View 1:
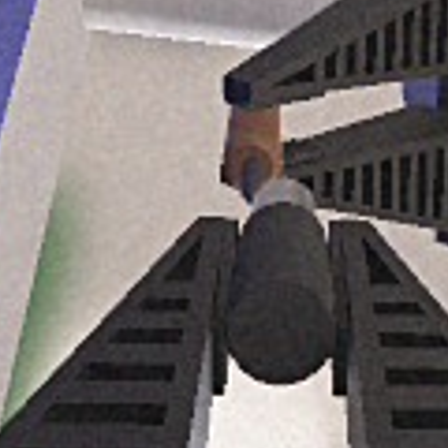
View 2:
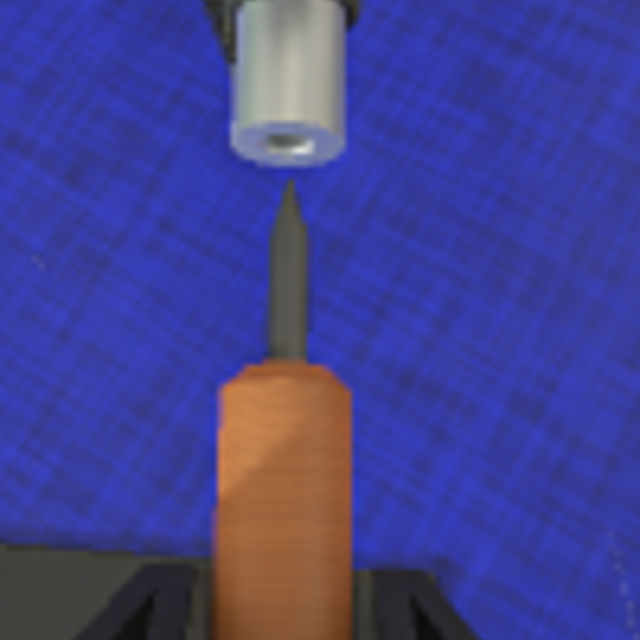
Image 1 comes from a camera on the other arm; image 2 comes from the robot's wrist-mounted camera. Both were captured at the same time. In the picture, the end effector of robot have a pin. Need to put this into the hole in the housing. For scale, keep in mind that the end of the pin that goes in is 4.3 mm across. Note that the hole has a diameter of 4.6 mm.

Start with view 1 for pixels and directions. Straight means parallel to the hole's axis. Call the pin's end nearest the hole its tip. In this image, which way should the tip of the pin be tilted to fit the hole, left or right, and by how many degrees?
Left, 2 degrees
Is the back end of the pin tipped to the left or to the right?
left
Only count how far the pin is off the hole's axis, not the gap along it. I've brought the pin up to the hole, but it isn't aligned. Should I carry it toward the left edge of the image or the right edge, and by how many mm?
The right edge, 6.1 mm
